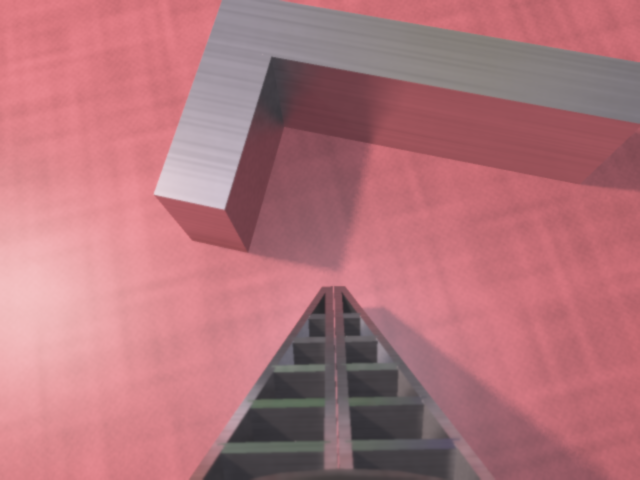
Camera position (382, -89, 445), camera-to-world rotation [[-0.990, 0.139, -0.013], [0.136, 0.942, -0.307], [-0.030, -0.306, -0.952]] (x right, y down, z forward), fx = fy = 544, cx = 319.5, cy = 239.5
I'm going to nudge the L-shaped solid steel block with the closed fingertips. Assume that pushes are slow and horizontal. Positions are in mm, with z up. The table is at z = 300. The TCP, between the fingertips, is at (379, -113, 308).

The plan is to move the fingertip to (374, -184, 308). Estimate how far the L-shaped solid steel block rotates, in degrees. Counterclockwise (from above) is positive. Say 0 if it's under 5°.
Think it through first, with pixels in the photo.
The push goes from (334, 314) to (314, 75).
In the photo, it goes mostly up.
The center of mass is at (361, 110). Projected to the push's height, it's at (360, 128).
The push's line passes left of the center of mass.
Pushing up, left of the center of mass, turns it clockwise.
Answer: -17
